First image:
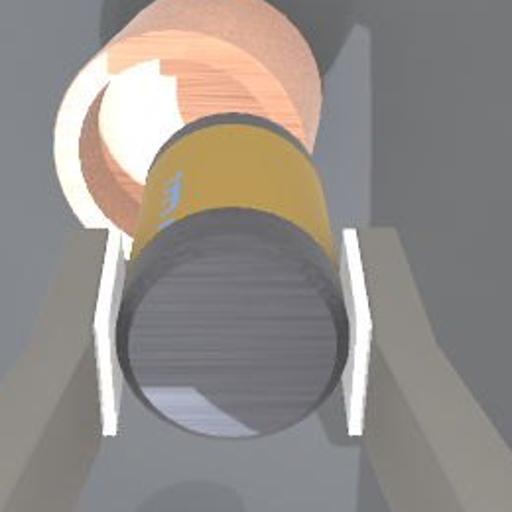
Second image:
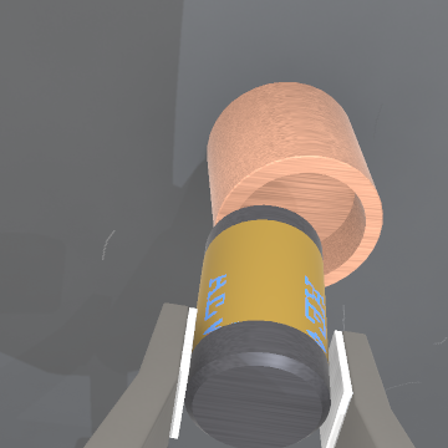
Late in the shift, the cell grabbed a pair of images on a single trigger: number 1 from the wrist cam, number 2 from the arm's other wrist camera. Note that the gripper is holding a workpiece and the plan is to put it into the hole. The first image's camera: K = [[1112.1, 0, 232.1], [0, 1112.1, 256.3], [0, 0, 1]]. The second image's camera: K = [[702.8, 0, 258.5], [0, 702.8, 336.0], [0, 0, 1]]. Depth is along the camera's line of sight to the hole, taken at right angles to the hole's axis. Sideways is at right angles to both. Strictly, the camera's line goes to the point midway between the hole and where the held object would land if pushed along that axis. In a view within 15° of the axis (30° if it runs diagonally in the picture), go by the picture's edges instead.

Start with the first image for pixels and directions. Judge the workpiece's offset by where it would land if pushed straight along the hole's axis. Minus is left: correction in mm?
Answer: -12.4 mm
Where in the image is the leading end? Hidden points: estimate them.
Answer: (232, 194)
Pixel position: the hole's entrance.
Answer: (178, 159)
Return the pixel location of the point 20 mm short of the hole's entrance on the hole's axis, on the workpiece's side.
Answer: (158, 194)
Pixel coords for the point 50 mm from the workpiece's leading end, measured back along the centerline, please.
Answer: (232, 318)
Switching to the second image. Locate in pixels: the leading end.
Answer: (264, 250)
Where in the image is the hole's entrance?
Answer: (299, 231)
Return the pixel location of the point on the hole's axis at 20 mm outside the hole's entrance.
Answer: (309, 273)
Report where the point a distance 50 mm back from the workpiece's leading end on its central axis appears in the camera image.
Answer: (258, 380)
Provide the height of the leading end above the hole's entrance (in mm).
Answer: 13.2 mm
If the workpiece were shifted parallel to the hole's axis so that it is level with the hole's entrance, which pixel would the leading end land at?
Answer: (259, 222)
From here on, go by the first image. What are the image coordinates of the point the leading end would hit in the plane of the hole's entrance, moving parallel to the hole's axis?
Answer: (241, 170)
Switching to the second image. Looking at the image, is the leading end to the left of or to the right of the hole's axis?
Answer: left
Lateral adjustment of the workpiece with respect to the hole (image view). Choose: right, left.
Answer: Right
